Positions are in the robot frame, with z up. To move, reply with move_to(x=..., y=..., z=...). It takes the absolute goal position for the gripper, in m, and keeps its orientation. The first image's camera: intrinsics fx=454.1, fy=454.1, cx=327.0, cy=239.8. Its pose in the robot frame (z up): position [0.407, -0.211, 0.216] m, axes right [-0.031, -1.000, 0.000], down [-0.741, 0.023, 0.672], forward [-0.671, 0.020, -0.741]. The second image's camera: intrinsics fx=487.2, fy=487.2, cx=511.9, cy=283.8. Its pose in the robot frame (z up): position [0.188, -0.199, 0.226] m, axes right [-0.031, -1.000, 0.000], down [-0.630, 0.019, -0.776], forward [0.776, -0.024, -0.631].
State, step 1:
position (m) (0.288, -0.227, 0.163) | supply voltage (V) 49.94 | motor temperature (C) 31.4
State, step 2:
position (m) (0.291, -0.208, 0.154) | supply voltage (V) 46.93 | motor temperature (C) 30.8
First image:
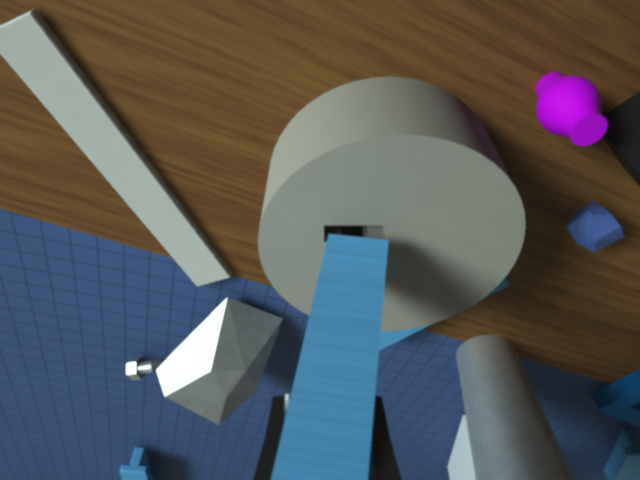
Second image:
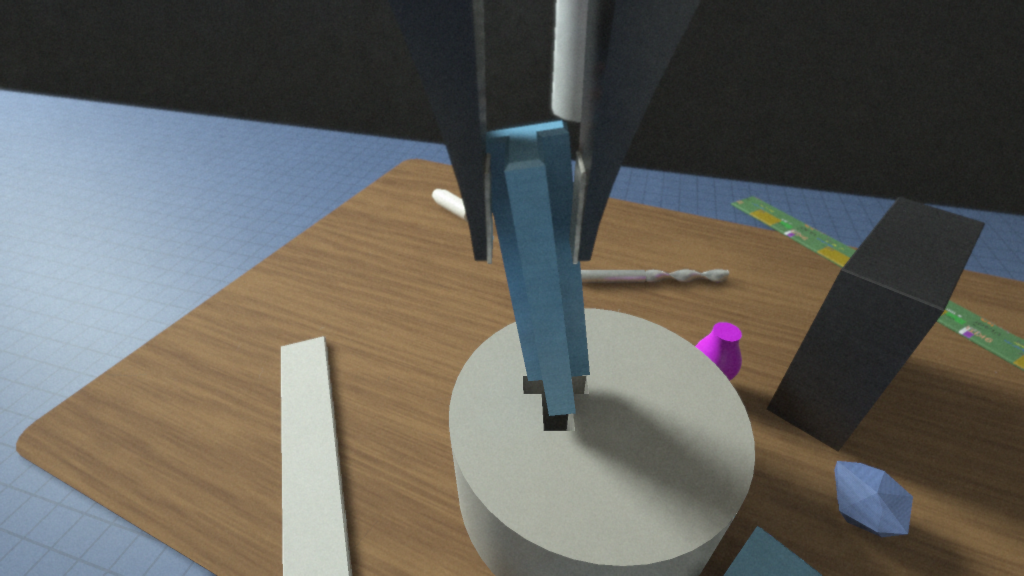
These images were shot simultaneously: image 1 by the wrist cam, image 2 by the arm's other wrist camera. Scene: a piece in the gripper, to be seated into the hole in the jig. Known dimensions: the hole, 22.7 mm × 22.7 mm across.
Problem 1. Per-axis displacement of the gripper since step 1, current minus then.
(0.003, 0.019, -0.009)
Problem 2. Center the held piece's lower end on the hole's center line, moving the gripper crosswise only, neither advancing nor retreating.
move_to(x=0.290, y=-0.207, z=0.154)
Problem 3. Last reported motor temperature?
30.8 C
